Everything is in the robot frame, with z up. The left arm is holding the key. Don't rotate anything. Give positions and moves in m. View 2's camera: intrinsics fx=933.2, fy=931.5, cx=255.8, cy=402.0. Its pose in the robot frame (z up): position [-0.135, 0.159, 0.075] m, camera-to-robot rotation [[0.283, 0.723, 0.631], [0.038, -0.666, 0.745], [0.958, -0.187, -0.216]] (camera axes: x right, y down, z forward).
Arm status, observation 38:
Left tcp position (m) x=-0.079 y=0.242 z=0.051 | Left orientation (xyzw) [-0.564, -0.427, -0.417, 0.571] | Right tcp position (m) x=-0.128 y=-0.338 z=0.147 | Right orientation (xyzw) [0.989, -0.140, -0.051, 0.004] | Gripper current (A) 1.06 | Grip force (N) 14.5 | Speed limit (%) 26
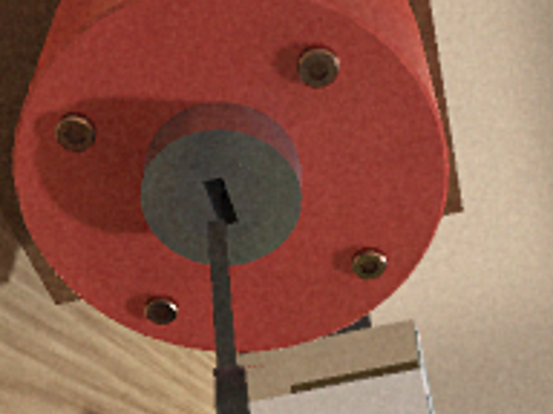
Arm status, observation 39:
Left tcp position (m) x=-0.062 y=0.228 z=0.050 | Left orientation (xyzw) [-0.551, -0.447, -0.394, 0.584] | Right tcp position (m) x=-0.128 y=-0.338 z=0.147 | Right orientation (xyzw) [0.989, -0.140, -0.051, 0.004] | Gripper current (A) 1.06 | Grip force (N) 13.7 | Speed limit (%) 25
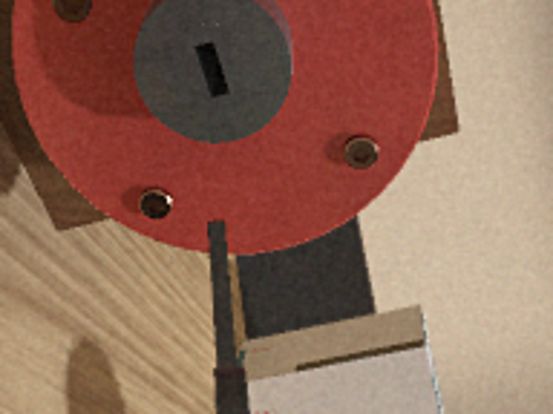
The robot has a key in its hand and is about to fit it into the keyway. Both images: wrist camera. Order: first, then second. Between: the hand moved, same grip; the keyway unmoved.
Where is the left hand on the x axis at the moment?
-0.062

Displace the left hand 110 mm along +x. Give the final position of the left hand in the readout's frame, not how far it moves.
x=0.048 y=0.228 z=0.050
